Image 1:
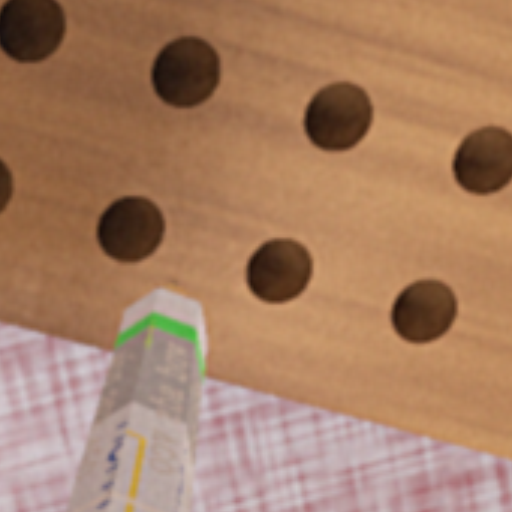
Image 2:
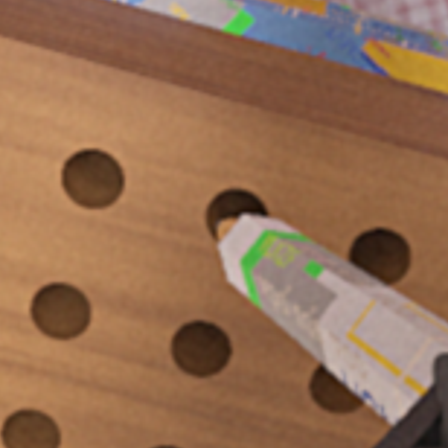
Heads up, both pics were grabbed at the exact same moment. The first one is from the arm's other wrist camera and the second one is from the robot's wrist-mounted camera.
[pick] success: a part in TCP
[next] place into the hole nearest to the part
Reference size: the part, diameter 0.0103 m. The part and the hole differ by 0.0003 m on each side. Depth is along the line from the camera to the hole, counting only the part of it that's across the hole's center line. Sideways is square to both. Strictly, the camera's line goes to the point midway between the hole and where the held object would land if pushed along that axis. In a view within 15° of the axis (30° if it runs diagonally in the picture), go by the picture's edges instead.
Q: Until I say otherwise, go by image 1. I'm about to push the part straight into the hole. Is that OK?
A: No. Tilt the part's back end 19° up in the image and 21° farther from the camera, pivoting on its leading end. Shift the part 4.5 mm up in the image and 2.8 mm closer to the camera. Then guide it straight in.
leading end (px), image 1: [173, 284]
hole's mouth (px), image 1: [130, 229]
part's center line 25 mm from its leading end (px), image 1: [159, 356]
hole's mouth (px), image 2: [237, 218]
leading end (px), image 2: [219, 224]
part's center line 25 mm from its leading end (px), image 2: [280, 269]
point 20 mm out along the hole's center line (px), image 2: [219, 271]
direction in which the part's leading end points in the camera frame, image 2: [-0.42, -0.03, 0.91]
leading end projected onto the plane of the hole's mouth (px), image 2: [233, 188]
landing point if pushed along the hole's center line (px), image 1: [131, 262]
